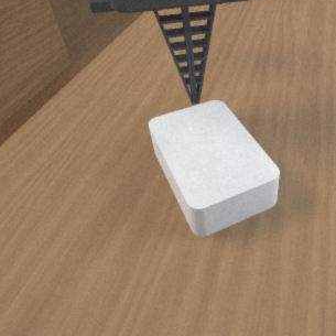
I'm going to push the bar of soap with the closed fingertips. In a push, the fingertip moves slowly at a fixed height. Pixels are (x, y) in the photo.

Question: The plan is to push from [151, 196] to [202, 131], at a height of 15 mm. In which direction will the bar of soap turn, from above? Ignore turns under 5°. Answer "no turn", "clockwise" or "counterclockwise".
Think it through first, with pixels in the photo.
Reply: In the photo, it goes mostly up.
The center of mass is at [209, 159].
The push's line passes left of the center of mass.
Pushing up, left of the center of mass, turns it clockwise.
Answer: clockwise
